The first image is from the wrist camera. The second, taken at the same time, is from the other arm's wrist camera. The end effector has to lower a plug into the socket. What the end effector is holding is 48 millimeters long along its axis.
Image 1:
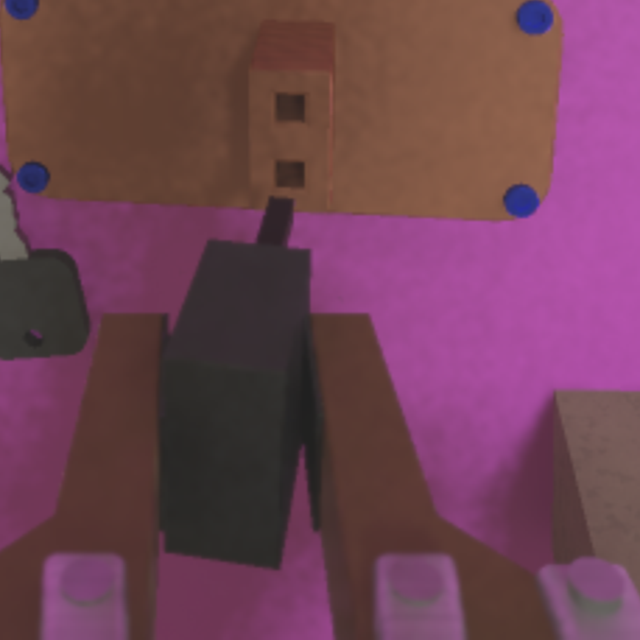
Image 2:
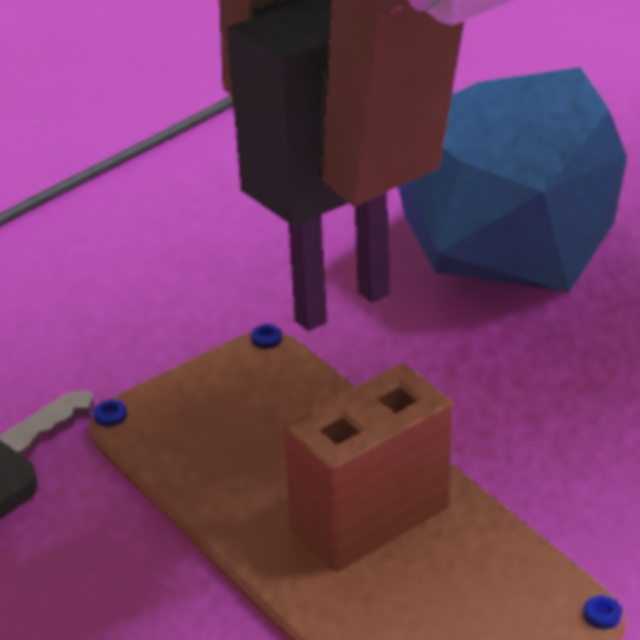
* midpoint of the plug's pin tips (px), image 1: [280, 245]
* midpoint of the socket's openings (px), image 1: [289, 143]
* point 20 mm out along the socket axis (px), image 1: [281, 203]
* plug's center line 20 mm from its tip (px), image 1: [260, 322]
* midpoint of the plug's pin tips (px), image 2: [342, 308]
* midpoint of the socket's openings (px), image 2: [368, 412]
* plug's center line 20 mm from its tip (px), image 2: [337, 193]
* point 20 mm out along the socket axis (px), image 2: [367, 314]
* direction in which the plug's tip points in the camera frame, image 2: [0.04, 0.81, 0.59]
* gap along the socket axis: 23.7 mm
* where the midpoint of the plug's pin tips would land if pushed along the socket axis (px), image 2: [345, 425]
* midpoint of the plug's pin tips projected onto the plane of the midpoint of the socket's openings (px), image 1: [290, 170]

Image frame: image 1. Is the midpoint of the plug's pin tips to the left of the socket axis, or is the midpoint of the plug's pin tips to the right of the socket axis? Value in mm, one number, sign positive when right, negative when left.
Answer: 0.7

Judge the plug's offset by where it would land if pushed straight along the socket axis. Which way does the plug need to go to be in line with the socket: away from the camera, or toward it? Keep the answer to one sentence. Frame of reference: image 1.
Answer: It needs to go toward the camera.

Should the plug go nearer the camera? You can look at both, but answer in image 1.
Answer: Yes

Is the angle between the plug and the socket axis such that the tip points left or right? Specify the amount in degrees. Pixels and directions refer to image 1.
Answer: 4° right

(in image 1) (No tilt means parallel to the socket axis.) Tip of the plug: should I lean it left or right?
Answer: Left.

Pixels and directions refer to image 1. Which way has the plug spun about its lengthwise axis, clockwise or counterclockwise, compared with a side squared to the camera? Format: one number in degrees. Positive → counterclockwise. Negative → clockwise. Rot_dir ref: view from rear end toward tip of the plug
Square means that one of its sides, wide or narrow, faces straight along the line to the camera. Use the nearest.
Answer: 12

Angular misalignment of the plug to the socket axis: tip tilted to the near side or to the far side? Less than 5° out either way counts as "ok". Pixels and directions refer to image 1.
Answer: ok

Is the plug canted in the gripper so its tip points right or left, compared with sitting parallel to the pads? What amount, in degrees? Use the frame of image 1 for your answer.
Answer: 11° right
